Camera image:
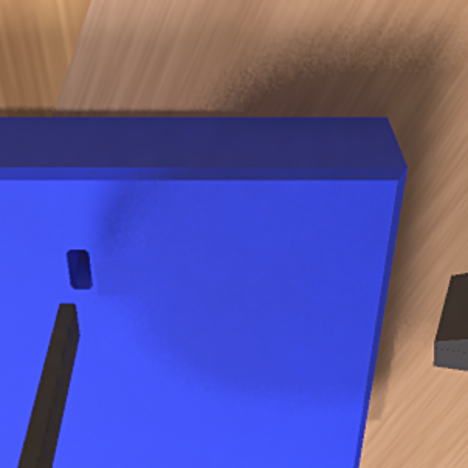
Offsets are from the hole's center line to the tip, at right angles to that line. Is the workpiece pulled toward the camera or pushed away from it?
pushed
